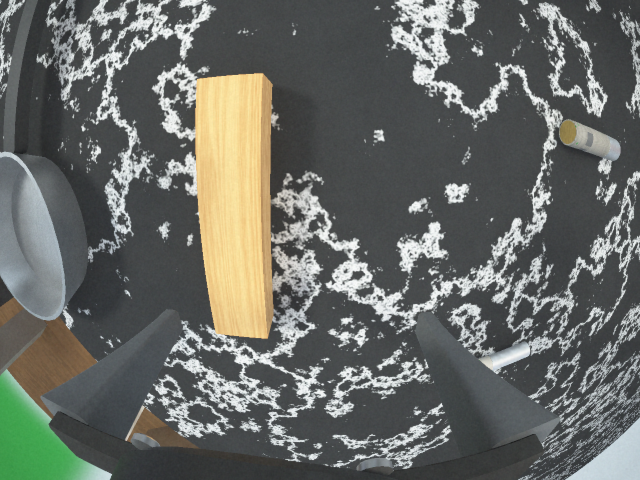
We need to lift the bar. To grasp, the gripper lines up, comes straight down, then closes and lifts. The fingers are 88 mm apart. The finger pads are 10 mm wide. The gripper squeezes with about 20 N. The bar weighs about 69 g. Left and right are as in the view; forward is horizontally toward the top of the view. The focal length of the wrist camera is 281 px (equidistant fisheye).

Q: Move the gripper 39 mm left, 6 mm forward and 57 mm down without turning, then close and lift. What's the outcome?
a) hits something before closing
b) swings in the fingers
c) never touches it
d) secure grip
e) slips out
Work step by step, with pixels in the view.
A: Open fingertips: (162, 249) and (311, 249)
Their height above the table: 16 mm
Way in: clear.
The fingers overlap it by 9 mm from their tips.
Width at the pads: 32 mm
Once gripped, the pads press on it head-on.
Weight: about 69 g
Center of mass: (236, 215), 18 mm horizontally from the middle of where it's gripped
The pads can hold that.
Answer: d

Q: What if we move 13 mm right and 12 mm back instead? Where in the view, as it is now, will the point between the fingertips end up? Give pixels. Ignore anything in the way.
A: (330, 352)

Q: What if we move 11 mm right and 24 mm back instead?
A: (324, 372)
